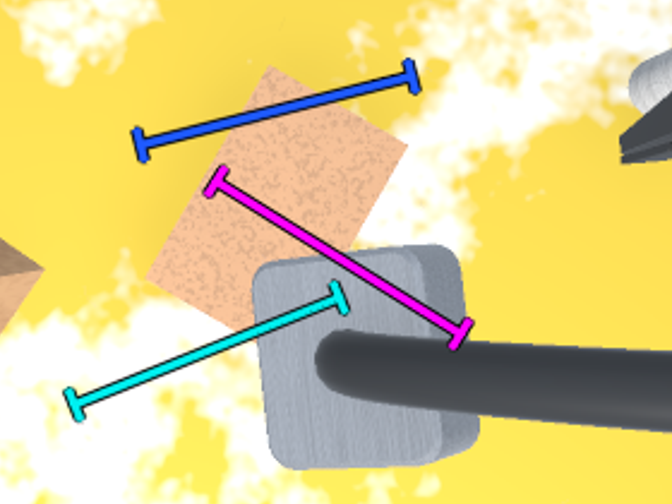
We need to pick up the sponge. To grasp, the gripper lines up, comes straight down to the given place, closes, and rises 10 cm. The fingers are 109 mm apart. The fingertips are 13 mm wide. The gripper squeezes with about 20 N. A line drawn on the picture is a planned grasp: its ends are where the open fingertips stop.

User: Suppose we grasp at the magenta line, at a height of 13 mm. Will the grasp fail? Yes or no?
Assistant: Yes
